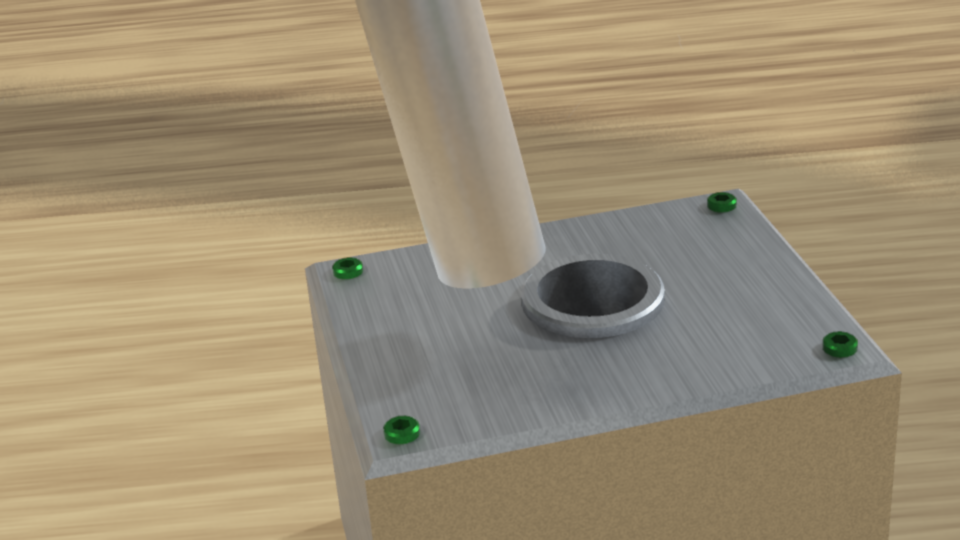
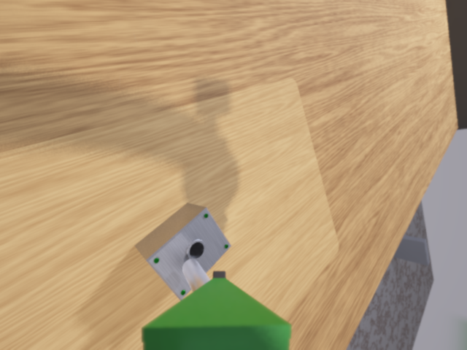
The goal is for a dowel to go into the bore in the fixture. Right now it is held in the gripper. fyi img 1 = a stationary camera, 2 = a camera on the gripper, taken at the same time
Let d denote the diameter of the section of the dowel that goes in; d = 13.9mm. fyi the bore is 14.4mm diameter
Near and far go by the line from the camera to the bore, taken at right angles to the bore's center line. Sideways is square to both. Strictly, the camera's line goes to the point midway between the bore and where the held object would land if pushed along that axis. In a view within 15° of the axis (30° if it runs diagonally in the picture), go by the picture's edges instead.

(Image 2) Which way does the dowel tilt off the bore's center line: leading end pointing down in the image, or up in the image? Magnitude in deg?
Up, 7 deg
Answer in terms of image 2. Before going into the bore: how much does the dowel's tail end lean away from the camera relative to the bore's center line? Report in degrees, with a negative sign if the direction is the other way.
-9
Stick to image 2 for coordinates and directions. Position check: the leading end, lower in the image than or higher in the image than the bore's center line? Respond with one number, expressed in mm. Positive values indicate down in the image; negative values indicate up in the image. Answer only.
13.9
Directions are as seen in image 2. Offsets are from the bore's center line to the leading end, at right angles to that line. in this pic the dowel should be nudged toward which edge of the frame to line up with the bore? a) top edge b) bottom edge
a
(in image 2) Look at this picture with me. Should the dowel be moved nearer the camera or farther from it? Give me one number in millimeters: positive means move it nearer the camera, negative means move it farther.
-0.7 mm
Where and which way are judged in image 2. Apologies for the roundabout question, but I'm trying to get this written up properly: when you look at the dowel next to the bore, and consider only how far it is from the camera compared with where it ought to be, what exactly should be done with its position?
Move it farther from the camera
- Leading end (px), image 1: (491, 260)
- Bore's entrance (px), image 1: (592, 287)
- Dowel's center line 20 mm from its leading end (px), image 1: (449, 113)
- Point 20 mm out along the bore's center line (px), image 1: (587, 148)
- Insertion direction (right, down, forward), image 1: [0.07, 0.86, 0.50]
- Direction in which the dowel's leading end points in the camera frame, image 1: [0.25, 0.87, 0.42]
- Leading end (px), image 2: (190, 267)
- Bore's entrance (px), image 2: (196, 250)
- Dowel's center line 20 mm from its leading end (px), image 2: (196, 277)
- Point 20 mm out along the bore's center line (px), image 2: (207, 257)
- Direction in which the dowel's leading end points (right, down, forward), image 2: [-0.42, 0.01, 0.91]
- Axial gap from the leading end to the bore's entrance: 8.2 mm
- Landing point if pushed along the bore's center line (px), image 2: (186, 264)
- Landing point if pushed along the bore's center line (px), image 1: (495, 316)
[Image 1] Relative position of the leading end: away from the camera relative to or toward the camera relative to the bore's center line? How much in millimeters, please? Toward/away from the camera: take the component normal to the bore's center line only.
Toward, 5.9 mm
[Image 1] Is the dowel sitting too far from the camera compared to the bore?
No
